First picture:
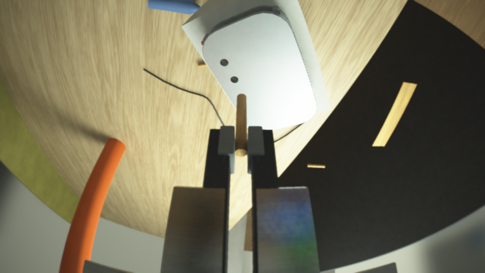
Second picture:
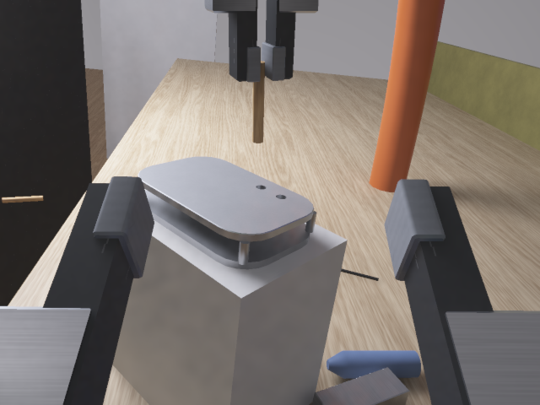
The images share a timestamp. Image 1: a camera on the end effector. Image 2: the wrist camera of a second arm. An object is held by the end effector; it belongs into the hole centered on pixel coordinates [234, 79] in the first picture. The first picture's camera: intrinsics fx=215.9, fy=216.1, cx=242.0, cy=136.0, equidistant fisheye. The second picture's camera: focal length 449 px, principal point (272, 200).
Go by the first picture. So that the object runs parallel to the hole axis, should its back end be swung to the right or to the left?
Left
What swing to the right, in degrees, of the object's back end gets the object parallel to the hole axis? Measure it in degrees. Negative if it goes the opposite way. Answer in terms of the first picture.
-5
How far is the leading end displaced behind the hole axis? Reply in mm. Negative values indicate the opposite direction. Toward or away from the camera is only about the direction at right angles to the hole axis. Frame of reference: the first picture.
-9.5
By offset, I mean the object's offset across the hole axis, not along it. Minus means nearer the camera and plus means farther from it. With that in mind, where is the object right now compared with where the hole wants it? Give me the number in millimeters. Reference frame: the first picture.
-9.5 mm
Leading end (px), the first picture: (241, 97)
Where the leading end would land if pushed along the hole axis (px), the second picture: (252, 193)
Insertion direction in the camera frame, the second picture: [-0.11, 0.90, 0.42]
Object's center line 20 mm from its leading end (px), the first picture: (241, 120)
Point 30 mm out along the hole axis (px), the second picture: (266, 138)
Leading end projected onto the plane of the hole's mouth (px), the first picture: (245, 70)
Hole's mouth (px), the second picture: (261, 187)
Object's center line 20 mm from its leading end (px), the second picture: (258, 104)
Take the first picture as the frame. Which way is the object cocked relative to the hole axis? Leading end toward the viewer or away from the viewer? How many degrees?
1° away
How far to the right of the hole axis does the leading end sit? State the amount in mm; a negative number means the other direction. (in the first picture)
+6.9
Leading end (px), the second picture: (257, 141)
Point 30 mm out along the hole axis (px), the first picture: (228, 105)
